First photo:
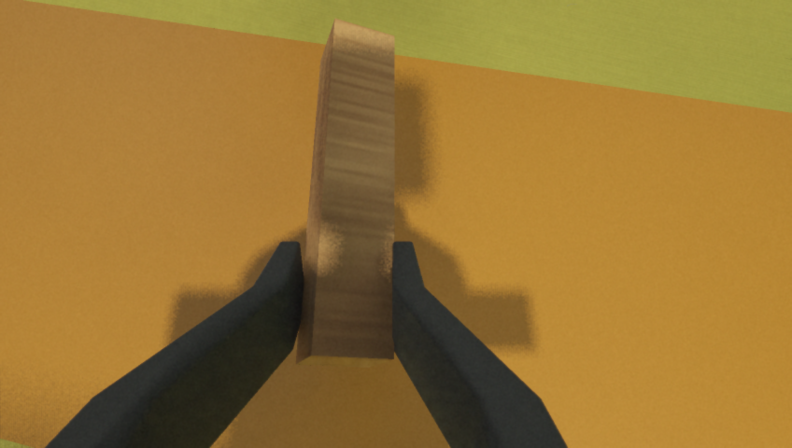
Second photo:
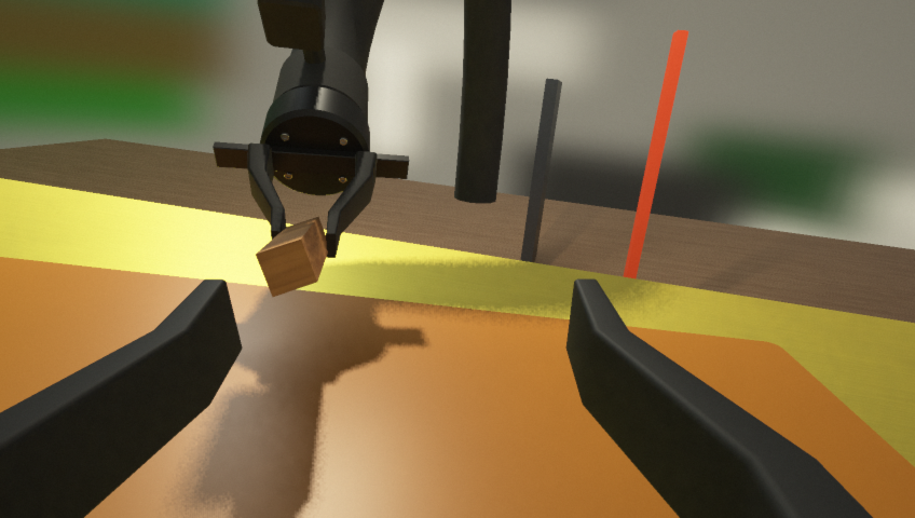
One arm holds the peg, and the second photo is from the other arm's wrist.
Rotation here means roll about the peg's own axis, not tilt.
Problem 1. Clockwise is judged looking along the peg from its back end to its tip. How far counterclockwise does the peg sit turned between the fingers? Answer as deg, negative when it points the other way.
-21.4
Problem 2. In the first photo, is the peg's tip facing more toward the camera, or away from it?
Away
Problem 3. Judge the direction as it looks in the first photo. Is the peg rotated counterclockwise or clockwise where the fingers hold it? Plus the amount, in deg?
Clockwise, 21.4°
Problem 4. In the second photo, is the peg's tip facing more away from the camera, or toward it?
Toward
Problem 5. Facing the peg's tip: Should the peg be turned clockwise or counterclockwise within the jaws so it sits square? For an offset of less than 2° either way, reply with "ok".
Clockwise
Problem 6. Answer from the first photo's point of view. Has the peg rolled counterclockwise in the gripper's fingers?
No
